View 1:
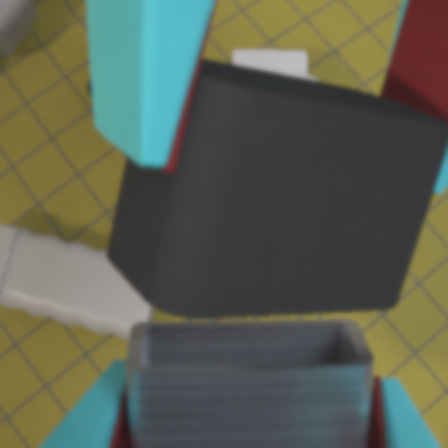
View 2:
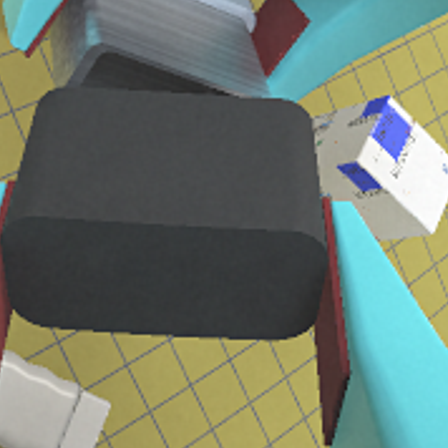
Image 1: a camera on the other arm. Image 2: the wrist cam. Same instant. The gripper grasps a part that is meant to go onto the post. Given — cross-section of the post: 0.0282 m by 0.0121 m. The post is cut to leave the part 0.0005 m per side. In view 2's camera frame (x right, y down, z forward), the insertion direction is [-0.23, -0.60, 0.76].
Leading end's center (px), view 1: (258, 281)
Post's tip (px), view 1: (248, 343)
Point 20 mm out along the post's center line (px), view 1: (252, 178)
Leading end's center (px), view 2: (172, 148)
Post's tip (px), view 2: (169, 108)
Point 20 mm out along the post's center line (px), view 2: (195, 224)
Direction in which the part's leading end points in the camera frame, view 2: [-0.03, -0.53, 0.85]
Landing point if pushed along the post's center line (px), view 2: (163, 105)
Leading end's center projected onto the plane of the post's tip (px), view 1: (256, 343)

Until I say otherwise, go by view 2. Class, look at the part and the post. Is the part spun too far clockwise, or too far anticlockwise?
anticlockwise

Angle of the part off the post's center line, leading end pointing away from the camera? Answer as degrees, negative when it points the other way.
7

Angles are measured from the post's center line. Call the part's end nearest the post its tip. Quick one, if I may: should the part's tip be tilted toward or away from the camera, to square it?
Toward

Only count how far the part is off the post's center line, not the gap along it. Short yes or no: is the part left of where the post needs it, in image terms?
Yes

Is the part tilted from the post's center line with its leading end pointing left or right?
Right

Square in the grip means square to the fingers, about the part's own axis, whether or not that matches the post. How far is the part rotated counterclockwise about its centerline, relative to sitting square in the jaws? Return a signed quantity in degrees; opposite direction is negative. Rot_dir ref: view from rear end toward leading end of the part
0
